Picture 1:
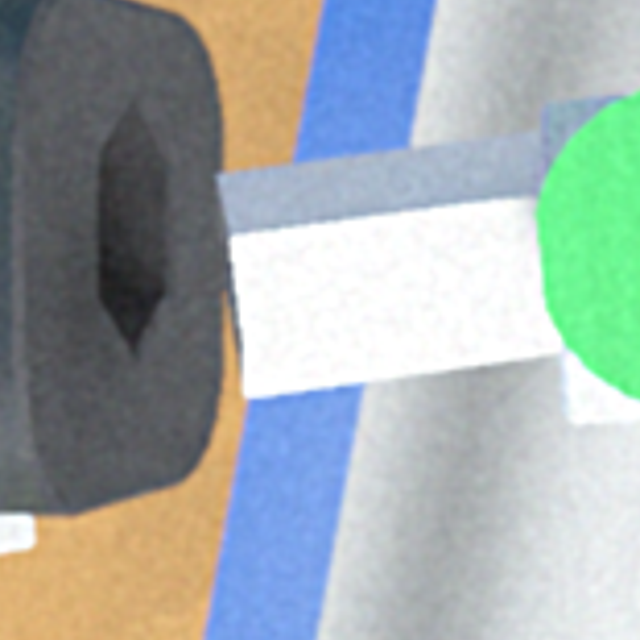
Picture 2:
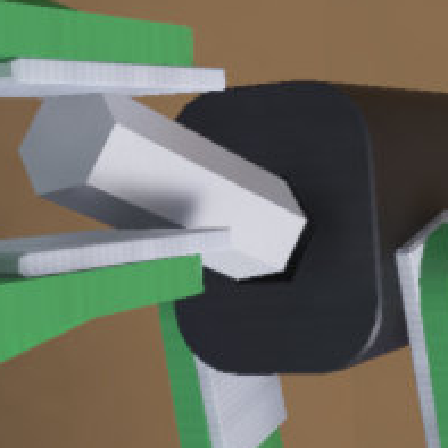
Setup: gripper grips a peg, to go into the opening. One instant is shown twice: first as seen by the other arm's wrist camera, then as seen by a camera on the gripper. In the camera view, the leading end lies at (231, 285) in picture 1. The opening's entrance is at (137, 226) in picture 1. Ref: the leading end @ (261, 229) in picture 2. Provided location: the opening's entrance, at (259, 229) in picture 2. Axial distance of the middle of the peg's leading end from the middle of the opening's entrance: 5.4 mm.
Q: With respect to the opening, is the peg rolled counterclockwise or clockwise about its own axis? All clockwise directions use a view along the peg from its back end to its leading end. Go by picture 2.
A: Counterclockwise
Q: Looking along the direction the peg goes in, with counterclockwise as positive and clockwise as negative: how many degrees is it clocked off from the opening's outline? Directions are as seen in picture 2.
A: 7°
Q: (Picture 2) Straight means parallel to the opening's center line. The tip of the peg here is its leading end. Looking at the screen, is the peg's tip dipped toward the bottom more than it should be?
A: Yes
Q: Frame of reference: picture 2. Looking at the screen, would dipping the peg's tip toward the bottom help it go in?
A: No
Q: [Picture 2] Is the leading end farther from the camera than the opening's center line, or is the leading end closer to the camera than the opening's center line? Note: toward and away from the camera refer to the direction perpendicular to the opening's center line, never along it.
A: Closer
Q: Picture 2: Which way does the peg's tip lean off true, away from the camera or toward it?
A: Toward
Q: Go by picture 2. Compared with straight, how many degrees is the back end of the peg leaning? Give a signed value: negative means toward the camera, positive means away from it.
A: +7°
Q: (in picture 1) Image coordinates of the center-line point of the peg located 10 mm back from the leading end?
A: (407, 260)
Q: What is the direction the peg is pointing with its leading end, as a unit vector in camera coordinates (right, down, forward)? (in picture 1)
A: [-0.98, 0.14, -0.12]
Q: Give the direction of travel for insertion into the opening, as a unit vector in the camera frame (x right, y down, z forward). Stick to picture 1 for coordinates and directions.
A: [-0.97, 0.00, 0.24]
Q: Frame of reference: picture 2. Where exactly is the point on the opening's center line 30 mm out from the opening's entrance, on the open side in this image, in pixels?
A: (112, 248)
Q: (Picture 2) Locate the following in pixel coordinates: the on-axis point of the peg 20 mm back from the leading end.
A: (146, 175)
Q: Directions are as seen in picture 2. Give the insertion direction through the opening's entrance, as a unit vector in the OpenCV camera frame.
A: [0.37, 0.00, 0.93]
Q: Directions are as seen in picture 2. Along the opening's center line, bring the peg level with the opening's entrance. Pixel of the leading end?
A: (283, 227)
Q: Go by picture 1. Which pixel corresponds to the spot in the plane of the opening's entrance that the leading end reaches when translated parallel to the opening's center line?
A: (138, 285)
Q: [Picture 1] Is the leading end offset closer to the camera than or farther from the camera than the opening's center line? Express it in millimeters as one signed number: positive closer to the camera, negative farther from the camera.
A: -0.2
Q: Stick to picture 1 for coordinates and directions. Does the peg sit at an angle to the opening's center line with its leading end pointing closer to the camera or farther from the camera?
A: Closer
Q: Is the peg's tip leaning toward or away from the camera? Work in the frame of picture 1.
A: It's leaning toward the camera.
